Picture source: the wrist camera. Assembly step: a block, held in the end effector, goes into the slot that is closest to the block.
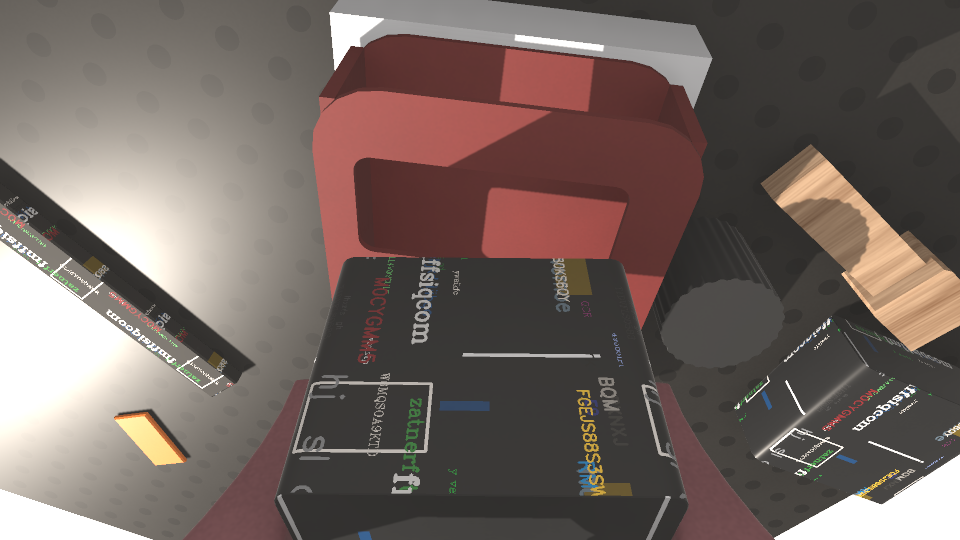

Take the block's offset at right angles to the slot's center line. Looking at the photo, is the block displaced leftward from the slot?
No
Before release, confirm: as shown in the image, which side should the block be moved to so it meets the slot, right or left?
Left
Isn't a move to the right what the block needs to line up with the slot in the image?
No
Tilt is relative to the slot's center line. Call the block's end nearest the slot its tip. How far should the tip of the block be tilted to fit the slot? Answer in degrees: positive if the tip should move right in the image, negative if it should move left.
+3.8°
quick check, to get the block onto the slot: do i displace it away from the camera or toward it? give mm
toward the camera, 10.5 mm
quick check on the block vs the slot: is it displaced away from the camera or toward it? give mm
away from the camera, 10.5 mm
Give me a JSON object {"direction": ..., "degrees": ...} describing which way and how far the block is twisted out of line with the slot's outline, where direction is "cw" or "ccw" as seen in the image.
{"direction": "ccw", "degrees": 5.0}
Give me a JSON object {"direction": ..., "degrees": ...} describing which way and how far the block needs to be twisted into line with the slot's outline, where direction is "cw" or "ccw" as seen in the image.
{"direction": "cw", "degrees": 5.0}
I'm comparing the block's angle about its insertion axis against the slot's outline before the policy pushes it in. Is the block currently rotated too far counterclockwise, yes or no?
Yes.
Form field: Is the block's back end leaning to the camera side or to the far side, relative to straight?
The back end leans 1.5° to the camera side.
